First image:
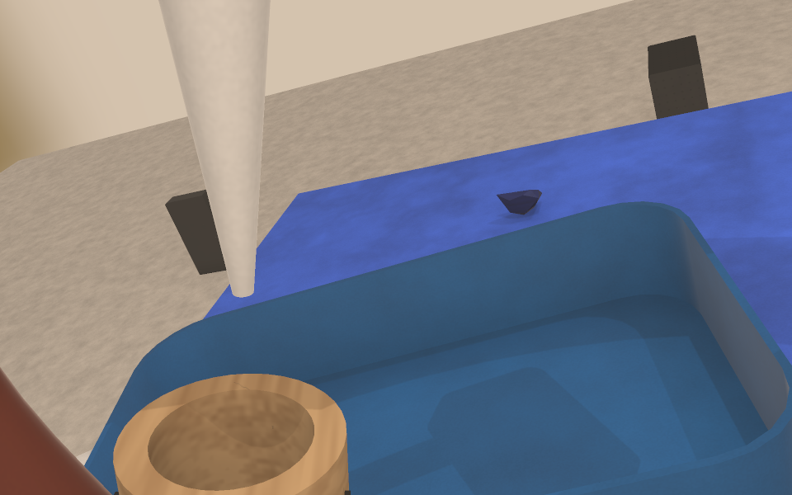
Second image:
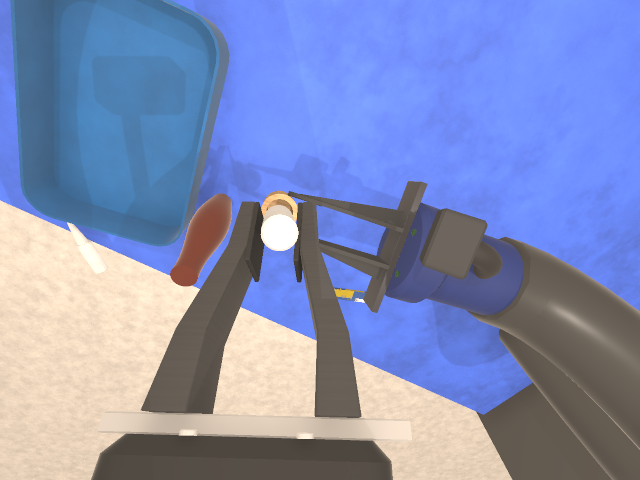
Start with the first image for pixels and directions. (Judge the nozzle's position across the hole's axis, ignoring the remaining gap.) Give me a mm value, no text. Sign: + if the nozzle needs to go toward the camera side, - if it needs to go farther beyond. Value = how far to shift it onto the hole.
1

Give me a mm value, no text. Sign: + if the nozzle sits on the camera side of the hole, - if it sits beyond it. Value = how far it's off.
-1

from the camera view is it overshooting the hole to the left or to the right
to the right

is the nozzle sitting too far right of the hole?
yes

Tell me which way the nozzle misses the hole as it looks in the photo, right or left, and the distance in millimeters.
Right, 3 millimeters
